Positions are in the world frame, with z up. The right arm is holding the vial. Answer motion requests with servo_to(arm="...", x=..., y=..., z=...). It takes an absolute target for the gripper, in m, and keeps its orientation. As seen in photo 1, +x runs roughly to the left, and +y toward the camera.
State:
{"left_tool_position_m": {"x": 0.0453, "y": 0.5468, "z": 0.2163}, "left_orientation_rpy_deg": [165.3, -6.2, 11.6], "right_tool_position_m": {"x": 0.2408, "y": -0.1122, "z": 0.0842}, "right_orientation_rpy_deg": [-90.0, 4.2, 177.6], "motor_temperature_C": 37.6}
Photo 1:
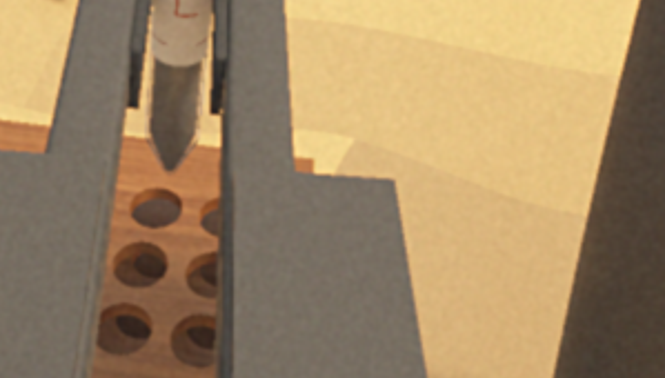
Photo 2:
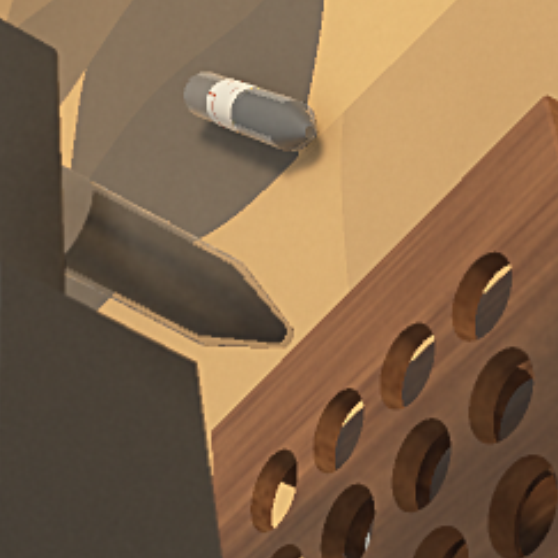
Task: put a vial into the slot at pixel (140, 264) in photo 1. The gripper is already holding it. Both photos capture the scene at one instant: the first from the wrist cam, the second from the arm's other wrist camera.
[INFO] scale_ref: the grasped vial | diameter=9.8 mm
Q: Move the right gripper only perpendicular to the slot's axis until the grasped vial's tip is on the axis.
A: servo_to(arm="right", x=0.2465, y=-0.1087, z=0.0842)
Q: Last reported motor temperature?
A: 37.6 C
